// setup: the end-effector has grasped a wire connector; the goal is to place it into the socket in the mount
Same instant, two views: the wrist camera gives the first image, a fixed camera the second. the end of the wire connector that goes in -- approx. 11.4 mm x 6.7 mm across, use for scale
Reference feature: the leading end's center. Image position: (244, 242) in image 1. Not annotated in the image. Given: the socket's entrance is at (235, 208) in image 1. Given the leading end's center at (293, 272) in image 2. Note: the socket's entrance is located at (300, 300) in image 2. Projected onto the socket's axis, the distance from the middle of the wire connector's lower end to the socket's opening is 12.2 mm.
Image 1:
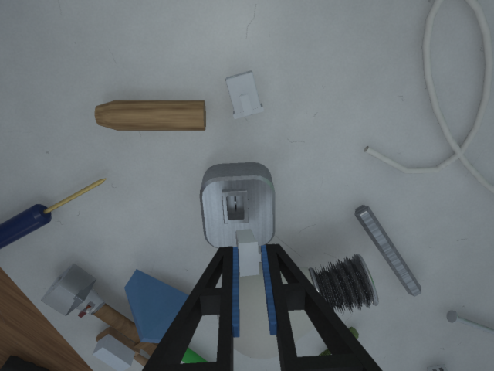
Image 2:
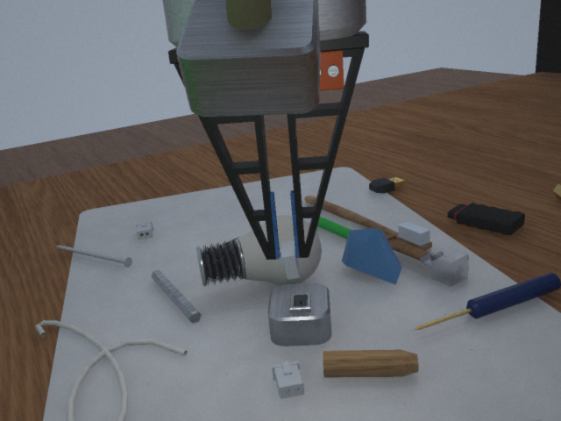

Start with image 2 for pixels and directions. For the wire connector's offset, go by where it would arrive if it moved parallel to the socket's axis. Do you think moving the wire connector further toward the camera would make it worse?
No
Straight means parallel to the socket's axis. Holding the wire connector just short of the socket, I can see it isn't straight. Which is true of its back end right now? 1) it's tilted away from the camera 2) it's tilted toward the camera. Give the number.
2
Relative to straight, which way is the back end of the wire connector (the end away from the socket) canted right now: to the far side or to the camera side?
Camera side
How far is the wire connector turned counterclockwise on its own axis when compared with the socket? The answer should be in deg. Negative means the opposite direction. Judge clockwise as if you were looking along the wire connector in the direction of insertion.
0
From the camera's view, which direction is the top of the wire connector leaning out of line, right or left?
Left
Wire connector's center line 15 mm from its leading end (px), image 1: (248, 257)
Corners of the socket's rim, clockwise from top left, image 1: (226, 196), (243, 195), (244, 219), (227, 220)
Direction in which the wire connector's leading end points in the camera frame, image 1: [-0.11, -0.21, 0.97]
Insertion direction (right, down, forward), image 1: [-0.04, -0.43, 0.90]
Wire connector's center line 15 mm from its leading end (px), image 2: (288, 250)
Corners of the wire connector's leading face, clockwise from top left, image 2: (287, 266), (299, 264), (299, 278), (287, 279)
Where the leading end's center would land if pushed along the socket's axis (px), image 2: (295, 291)
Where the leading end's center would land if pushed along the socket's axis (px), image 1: (243, 226)
